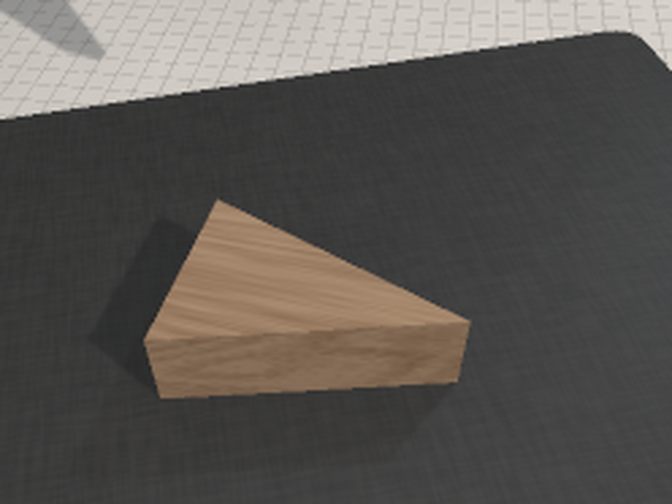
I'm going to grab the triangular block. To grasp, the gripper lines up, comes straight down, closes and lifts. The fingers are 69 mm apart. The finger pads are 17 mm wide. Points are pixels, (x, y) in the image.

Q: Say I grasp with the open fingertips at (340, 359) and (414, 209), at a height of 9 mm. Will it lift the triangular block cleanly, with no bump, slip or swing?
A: No
